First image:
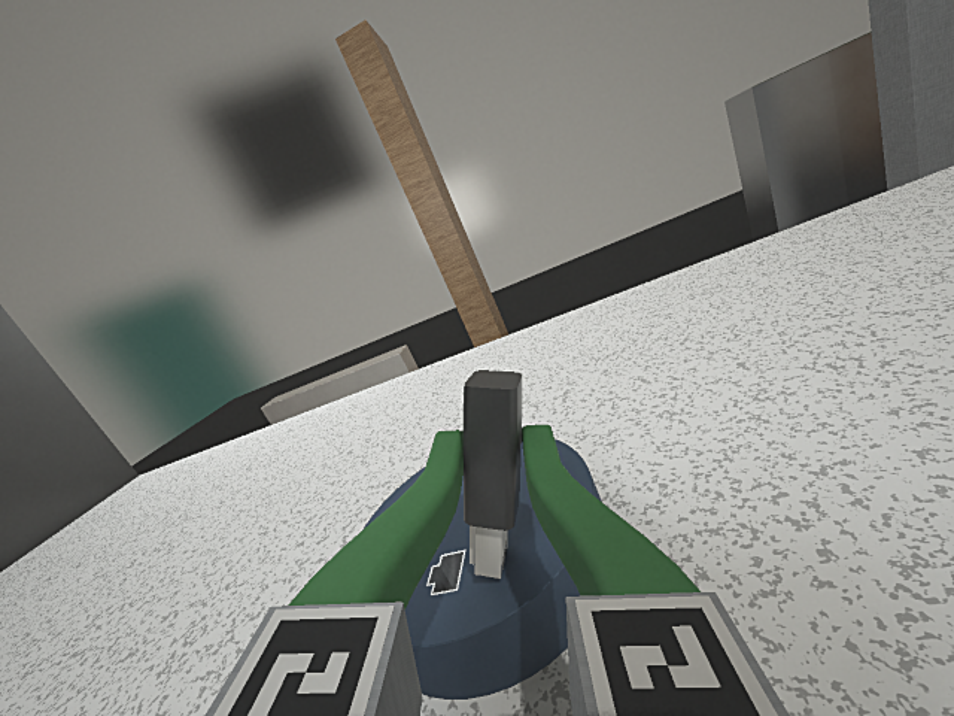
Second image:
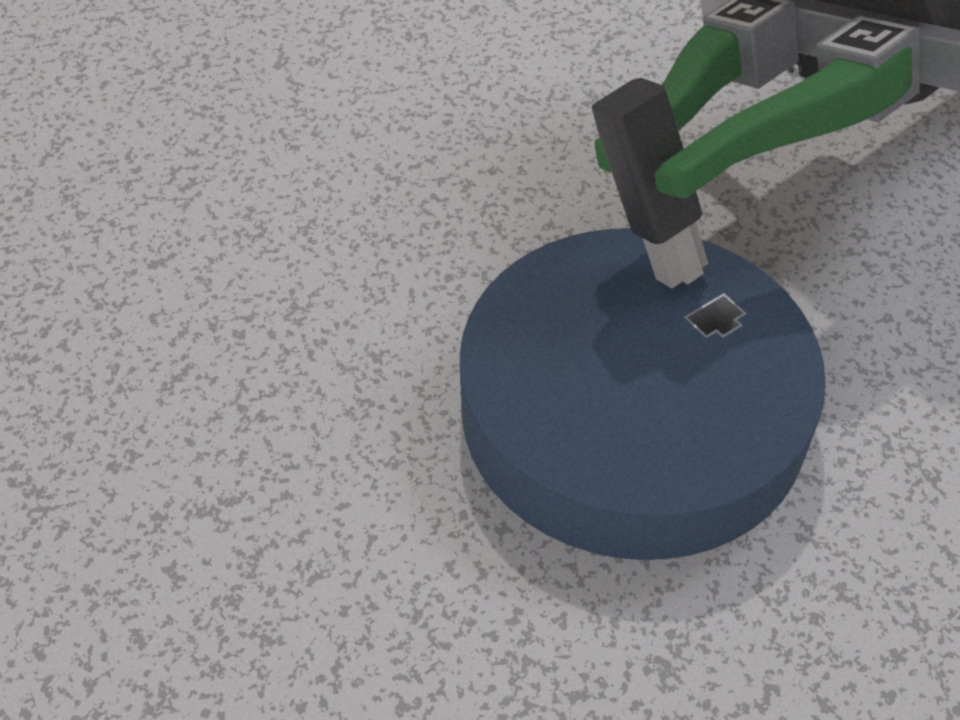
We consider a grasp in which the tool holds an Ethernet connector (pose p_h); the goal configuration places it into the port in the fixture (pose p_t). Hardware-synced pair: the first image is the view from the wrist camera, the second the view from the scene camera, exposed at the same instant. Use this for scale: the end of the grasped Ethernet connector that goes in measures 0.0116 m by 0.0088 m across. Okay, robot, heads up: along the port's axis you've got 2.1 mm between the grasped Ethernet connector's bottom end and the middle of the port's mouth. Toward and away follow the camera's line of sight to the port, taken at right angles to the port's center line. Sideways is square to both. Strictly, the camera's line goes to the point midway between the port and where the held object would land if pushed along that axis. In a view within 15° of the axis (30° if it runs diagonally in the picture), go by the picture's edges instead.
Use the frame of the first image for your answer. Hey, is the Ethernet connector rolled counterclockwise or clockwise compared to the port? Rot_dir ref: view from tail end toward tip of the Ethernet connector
Clockwise
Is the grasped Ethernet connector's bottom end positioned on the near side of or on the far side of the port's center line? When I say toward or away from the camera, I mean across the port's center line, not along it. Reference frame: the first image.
Near side
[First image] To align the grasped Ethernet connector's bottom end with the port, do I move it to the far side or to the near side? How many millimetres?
8.7 mm to the far side
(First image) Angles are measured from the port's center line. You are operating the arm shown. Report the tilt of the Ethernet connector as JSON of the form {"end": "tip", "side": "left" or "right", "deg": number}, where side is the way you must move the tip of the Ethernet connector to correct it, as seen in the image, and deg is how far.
{"end": "tip", "side": "right", "deg": 23}
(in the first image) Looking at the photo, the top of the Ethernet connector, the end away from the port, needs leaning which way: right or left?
left
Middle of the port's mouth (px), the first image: [448, 571]
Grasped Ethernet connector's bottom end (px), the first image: [491, 560]
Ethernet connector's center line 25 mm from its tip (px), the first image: [493, 475]
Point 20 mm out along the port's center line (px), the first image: [417, 517]
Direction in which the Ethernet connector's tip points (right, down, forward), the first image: [0.00, 0.97, 0.23]
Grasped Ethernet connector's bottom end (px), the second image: [682, 272]
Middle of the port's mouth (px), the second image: [715, 315]
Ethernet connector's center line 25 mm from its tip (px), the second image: [656, 189]
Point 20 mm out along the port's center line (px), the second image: [727, 259]
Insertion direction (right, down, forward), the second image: [0.01, 0.61, 0.79]
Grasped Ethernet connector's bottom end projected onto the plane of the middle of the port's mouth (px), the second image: [681, 277]
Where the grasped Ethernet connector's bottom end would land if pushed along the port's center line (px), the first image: [495, 566]
